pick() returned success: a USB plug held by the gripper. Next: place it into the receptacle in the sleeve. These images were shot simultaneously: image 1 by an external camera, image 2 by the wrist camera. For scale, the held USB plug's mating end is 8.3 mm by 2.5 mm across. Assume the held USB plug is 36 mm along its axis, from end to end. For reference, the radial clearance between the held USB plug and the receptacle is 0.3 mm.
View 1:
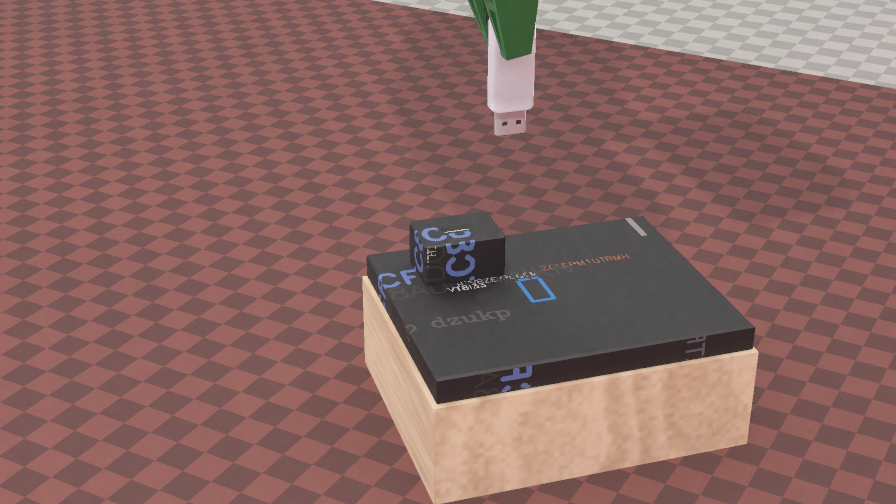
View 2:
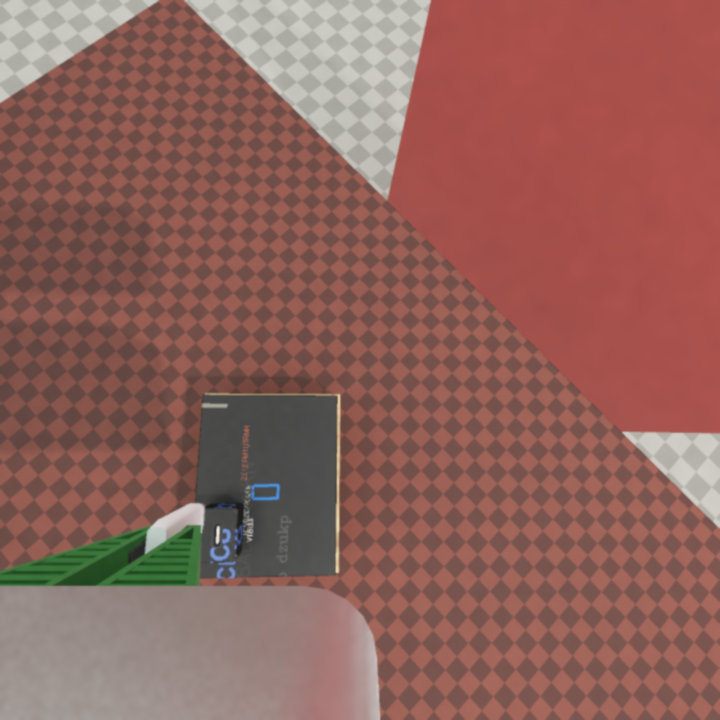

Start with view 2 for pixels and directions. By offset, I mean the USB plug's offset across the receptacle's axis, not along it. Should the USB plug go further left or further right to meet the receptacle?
left

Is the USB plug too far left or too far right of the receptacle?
right

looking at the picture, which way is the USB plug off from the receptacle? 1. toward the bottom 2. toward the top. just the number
2

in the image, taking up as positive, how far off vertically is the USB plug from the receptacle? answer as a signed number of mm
+13.4 mm
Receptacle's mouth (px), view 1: (456, 228)
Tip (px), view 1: (509, 133)
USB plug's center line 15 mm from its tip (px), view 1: (511, 76)
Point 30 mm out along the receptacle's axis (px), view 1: (457, 120)
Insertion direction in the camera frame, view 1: [0.00, 0.89, 0.46]
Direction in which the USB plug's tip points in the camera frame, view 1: [0.00, 0.89, 0.46]
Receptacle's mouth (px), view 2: (217, 535)
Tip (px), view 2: (201, 515)
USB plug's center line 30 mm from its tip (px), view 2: (164, 539)
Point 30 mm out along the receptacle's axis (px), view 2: (190, 559)
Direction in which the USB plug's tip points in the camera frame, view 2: [-0.06, 0.17, 0.98]
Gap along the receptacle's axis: 25.3 mm
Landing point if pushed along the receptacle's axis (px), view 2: (222, 502)
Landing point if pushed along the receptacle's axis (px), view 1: (507, 223)
